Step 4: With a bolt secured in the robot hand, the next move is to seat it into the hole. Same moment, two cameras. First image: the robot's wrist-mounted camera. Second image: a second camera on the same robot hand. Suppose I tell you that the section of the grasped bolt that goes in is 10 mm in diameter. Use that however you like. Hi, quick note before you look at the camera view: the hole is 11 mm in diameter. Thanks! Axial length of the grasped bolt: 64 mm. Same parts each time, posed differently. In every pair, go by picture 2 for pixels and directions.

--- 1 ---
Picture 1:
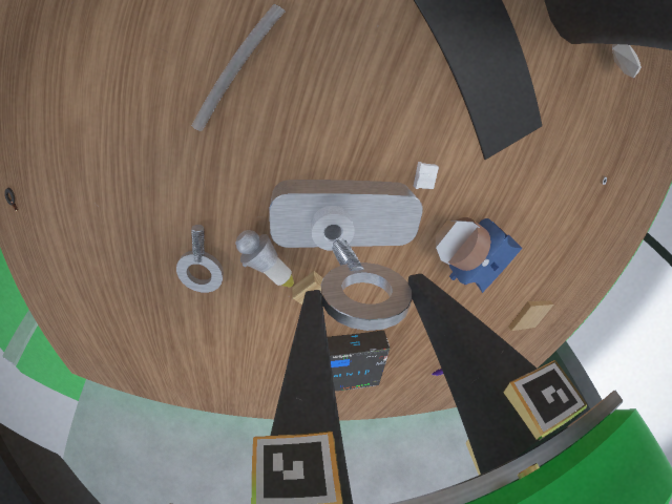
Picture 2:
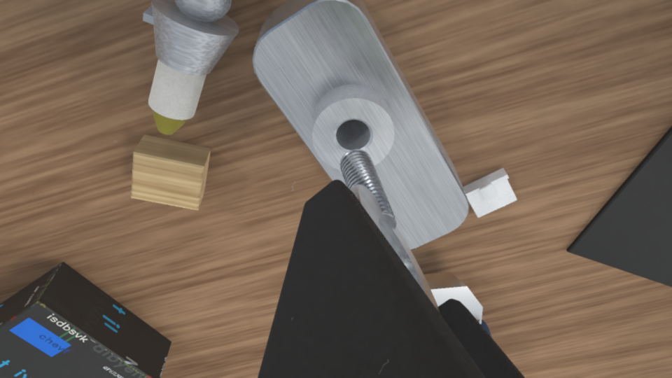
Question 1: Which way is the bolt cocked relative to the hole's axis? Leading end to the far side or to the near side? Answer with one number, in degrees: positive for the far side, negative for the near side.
-5
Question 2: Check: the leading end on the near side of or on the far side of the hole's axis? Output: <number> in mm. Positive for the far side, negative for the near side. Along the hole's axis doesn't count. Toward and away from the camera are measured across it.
3
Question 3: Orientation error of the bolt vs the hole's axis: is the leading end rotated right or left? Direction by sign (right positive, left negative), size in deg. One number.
-8
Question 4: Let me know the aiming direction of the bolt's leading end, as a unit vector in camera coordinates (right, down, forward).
[-0.17, -0.60, 0.78]

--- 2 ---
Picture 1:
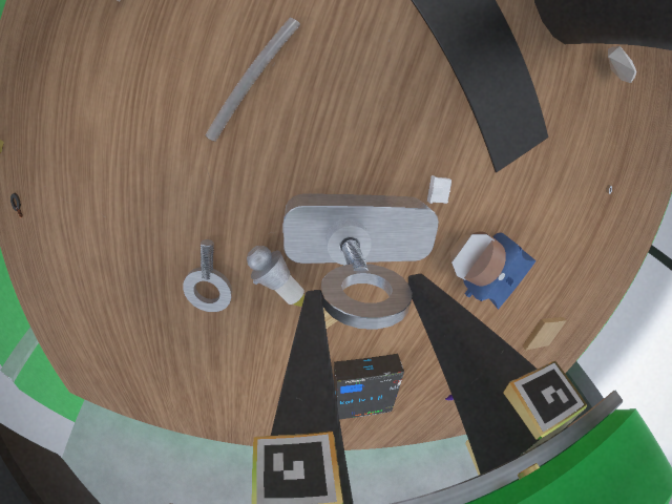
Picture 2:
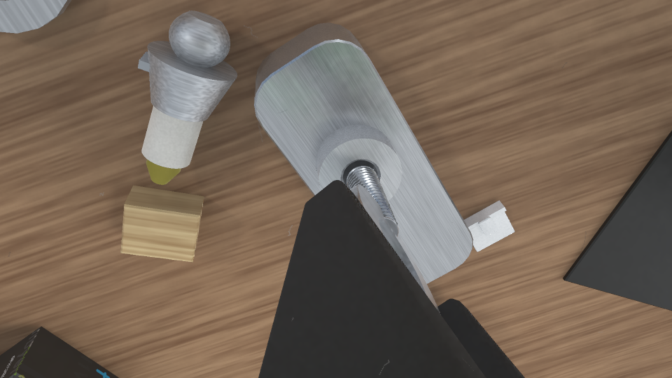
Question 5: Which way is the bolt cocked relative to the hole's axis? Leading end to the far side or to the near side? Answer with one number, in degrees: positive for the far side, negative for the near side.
0
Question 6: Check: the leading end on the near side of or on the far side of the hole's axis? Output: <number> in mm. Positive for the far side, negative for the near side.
0
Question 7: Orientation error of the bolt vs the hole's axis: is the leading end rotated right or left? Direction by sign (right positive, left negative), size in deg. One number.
0
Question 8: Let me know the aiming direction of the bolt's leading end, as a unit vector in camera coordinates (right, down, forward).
[-0.12, -0.48, 0.87]

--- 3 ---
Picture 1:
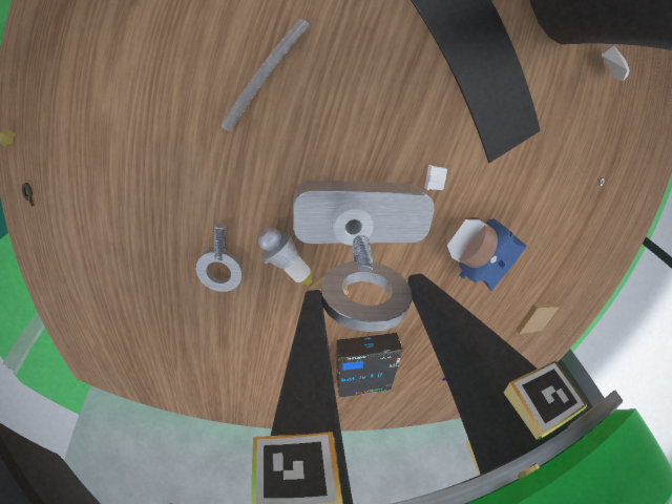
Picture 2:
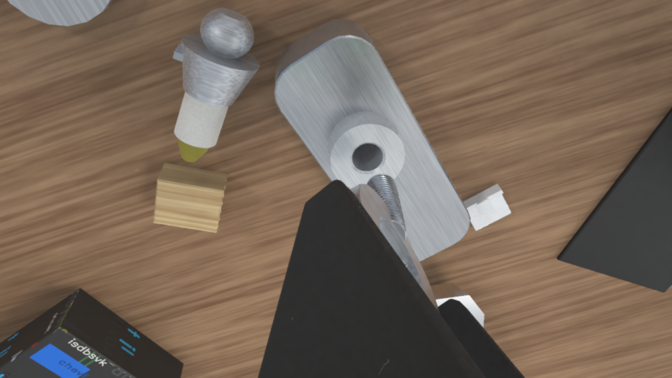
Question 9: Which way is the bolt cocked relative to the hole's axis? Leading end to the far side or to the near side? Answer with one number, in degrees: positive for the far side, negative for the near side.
7
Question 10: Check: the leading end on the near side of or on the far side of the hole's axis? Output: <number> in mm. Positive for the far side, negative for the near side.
0
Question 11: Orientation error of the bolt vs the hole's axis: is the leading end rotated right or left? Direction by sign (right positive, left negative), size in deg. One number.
4
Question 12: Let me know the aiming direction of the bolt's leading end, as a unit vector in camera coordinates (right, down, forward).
[0.02, -0.43, 0.90]
